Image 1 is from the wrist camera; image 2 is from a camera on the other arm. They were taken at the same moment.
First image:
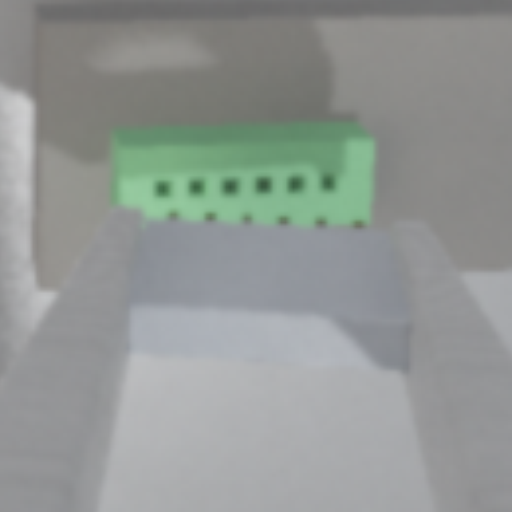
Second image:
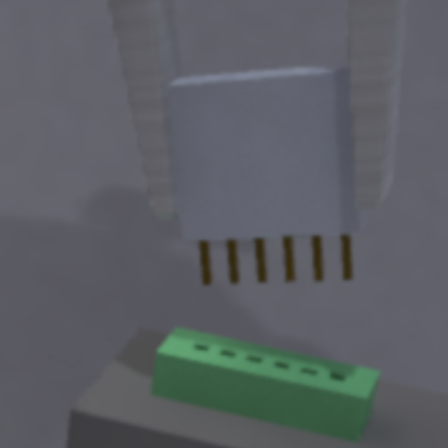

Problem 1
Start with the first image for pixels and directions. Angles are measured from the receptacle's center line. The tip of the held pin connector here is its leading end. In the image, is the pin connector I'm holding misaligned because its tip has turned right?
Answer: Yes
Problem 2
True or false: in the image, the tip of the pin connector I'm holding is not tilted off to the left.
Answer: True
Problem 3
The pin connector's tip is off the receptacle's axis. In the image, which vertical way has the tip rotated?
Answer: Down
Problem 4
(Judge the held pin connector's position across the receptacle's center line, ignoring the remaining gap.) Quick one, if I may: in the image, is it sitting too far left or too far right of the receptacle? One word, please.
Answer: left
